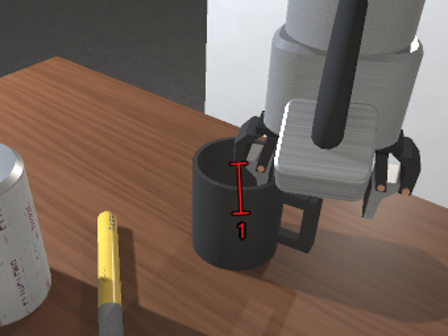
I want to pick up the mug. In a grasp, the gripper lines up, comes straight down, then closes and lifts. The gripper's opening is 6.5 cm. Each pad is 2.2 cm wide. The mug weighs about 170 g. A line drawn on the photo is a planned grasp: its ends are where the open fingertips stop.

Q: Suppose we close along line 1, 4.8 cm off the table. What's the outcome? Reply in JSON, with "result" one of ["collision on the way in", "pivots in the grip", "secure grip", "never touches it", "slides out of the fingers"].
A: {"result": "collision on the way in"}
